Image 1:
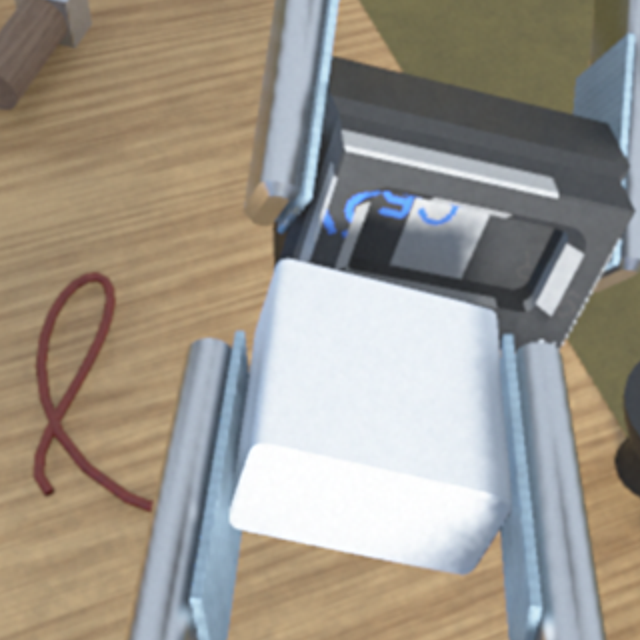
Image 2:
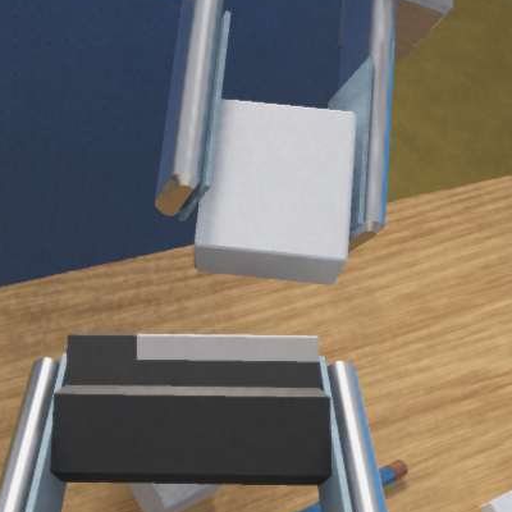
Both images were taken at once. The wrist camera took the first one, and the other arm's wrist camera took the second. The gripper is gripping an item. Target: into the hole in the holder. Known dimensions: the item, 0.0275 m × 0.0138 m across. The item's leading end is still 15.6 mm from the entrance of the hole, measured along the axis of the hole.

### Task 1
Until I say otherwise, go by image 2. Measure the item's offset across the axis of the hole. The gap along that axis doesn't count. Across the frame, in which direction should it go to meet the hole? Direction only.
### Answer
left
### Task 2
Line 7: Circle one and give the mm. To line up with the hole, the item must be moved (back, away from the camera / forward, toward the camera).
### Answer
Forward, toward the camera, 1 mm
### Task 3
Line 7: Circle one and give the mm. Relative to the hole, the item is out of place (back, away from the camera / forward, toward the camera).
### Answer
Back, away from the camera, 1 mm
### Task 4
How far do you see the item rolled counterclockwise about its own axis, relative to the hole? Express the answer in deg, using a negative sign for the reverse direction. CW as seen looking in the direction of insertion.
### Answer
0
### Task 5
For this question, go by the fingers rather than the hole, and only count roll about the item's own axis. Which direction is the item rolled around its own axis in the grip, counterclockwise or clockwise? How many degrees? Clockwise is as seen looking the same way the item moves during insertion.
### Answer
Clockwise, 17°
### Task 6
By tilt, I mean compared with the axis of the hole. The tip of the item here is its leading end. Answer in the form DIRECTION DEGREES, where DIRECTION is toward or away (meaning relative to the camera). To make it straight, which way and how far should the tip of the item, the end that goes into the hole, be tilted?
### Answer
away 4
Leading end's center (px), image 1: [374, 323]
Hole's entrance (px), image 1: [459, 263]
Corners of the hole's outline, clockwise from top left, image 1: [376, 197], [576, 240], [533, 323], [343, 286]
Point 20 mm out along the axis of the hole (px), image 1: [484, 360]
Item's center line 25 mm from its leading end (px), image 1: [369, 481]
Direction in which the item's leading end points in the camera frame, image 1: [0.04, -0.68, 0.74]
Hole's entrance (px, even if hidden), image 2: [193, 347]
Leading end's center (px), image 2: [267, 266]
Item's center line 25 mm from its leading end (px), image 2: [278, 145]
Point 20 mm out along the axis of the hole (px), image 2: [195, 241]
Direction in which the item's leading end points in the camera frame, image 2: [-0.11, 0.97, -0.22]
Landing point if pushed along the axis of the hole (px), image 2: [267, 349]
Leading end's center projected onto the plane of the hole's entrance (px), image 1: [363, 249]
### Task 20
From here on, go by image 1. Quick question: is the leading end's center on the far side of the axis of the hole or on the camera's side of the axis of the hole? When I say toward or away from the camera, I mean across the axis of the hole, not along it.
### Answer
Camera's side
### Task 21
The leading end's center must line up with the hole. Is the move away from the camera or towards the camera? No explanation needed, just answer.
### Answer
Away
